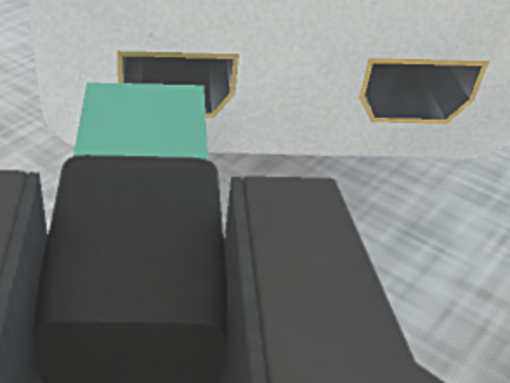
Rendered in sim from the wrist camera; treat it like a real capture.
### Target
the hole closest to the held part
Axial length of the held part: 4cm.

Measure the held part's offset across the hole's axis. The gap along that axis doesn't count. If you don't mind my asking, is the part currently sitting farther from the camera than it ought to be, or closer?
closer
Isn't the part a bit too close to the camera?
Yes
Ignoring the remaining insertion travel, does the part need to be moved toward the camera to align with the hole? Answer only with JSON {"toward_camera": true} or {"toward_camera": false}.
{"toward_camera": false}
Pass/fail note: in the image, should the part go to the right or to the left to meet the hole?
To the right
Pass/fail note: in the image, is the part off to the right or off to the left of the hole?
Off to the left
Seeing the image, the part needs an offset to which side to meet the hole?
The right
